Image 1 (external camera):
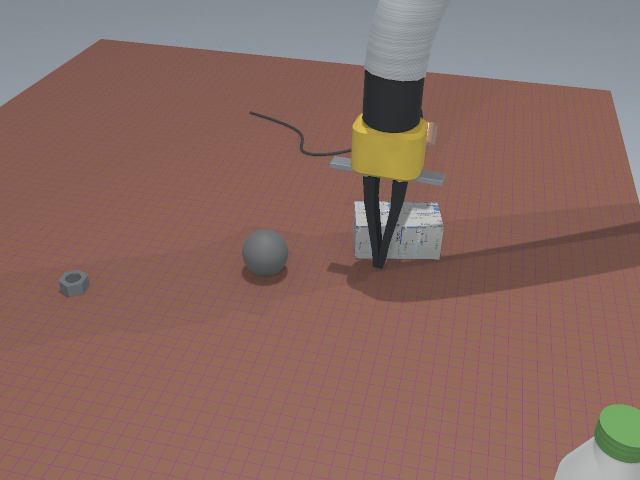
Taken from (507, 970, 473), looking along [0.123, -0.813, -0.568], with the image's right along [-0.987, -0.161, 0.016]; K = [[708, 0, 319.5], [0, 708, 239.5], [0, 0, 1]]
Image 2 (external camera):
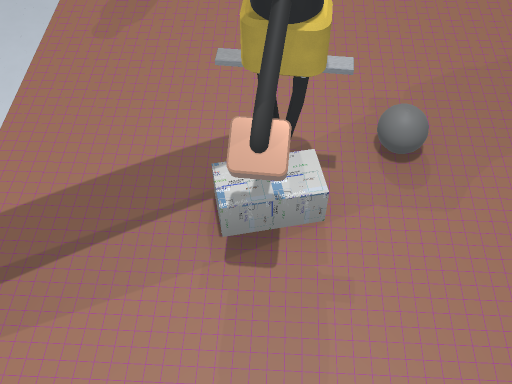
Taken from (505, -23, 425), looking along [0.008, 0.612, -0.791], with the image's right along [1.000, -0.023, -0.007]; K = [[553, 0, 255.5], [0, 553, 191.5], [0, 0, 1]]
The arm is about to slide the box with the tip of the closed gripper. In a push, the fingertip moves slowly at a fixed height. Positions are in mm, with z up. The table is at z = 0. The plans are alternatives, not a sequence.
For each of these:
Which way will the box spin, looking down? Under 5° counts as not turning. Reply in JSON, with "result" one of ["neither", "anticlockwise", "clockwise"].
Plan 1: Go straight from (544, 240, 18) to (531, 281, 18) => {"result": "anticlockwise"}
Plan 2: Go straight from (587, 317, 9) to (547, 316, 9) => {"result": "anticlockwise"}
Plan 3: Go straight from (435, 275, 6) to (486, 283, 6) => {"result": "neither"}
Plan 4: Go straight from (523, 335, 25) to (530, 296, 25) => {"result": "clockwise"}
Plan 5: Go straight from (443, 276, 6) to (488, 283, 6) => {"result": "neither"}
